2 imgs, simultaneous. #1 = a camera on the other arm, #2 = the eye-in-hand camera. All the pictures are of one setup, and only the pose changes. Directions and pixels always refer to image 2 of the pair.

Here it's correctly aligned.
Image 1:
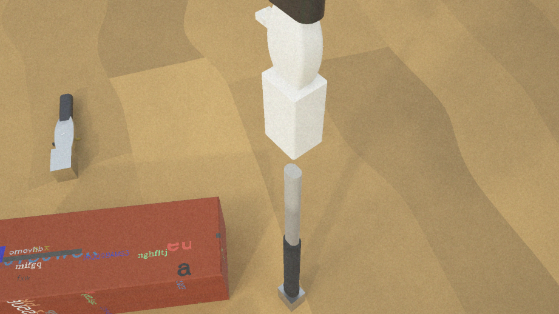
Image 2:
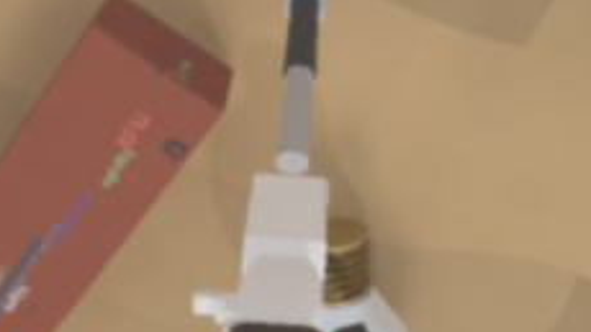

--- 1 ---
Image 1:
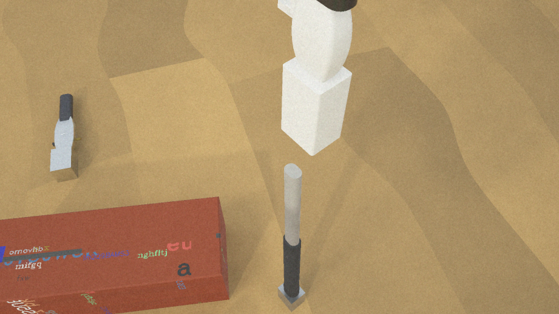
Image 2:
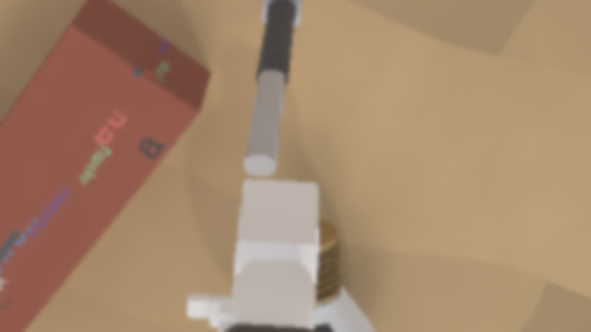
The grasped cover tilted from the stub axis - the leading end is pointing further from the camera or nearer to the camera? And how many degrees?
1° further
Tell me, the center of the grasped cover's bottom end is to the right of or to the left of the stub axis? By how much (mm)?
3.9 mm right
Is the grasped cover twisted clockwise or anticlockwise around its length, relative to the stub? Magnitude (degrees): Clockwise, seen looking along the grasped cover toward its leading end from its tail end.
1° anticlockwise
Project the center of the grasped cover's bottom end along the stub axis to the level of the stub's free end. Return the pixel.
(284, 157)
